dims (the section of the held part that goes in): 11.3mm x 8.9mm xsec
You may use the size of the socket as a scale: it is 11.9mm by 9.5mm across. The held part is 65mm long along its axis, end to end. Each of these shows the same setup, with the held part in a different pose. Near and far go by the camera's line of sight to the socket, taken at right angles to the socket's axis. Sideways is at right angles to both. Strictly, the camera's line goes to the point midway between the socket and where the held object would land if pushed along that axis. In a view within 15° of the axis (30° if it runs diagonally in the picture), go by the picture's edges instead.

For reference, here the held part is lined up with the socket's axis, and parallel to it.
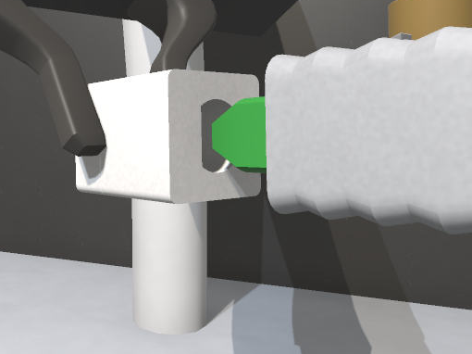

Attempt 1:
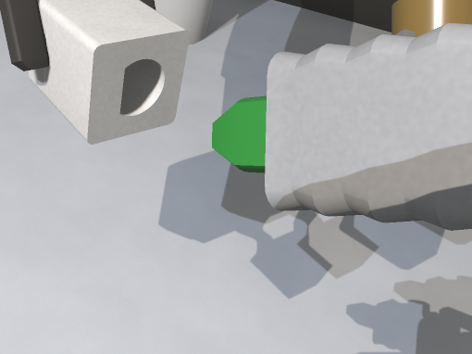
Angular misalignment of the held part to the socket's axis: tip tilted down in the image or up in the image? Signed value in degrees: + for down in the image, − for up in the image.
28
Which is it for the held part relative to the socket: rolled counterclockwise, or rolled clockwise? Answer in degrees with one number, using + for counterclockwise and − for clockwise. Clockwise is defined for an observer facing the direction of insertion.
-18
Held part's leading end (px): (218, 135)
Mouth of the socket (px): (138, 88)
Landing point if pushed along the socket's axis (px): (147, 79)

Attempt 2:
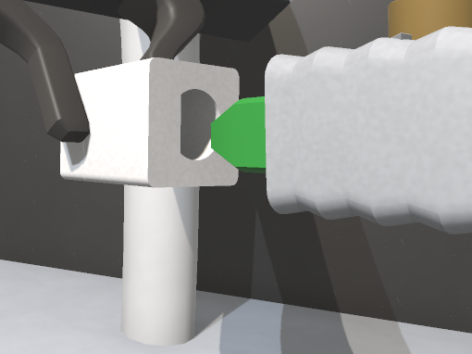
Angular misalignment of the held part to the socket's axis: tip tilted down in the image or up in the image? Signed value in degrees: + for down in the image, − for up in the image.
0
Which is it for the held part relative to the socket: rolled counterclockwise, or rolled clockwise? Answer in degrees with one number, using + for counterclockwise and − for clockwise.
2
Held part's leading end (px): (216, 135)
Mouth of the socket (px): (196, 124)
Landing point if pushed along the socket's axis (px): (198, 136)

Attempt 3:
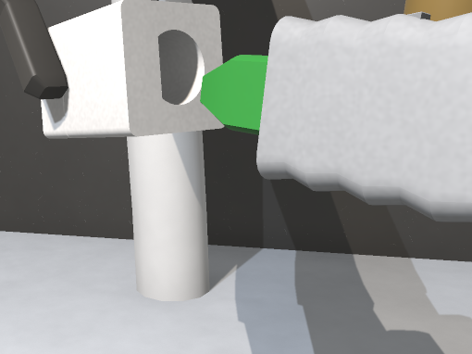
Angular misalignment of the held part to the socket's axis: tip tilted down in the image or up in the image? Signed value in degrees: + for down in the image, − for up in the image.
-10
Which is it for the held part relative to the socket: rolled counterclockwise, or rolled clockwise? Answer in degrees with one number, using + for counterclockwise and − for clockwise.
-4
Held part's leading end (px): (207, 89)
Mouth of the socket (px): (177, 67)
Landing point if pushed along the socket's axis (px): (193, 91)

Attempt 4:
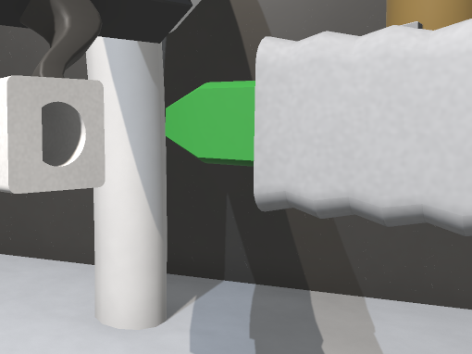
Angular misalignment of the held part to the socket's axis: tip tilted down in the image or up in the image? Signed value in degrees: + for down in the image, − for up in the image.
-3
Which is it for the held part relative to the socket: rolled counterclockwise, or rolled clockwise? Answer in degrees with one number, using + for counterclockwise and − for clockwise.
1
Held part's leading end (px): (170, 122)
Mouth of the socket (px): (58, 134)
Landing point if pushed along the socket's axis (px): (71, 127)
